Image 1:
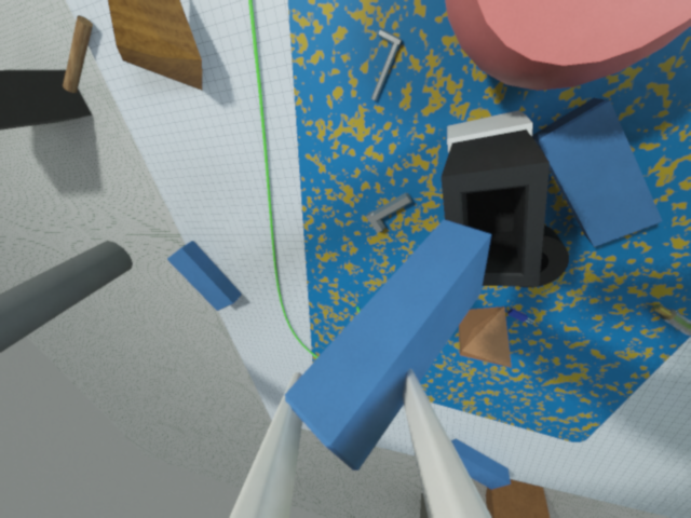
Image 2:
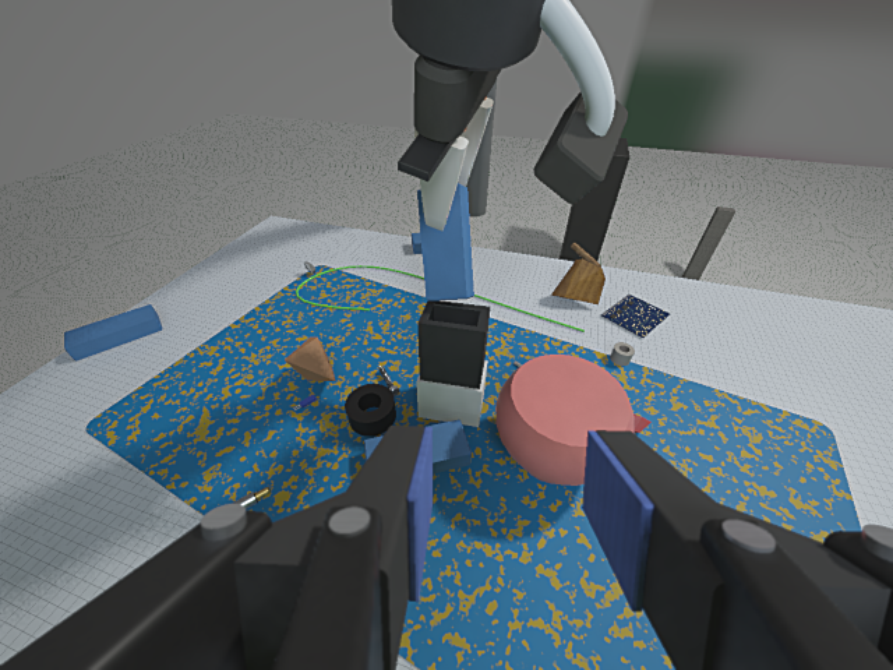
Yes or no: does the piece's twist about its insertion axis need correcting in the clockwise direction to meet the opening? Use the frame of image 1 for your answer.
No
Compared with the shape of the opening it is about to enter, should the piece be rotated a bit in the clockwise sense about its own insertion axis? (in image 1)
No
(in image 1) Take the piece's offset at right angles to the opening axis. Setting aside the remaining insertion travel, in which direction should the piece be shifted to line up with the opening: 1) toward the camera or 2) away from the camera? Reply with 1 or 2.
1
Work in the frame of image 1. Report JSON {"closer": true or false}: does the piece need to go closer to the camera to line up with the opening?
{"closer": true}
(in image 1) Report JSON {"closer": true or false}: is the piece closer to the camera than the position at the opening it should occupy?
{"closer": false}
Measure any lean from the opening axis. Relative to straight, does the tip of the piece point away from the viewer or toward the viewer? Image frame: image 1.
toward
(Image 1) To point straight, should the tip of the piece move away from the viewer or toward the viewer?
away
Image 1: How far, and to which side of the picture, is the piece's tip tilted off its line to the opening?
25.2° to the right
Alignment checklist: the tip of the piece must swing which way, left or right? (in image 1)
left
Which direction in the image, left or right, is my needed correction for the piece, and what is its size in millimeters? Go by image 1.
Right, 10.6 mm
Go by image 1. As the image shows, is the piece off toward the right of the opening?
No
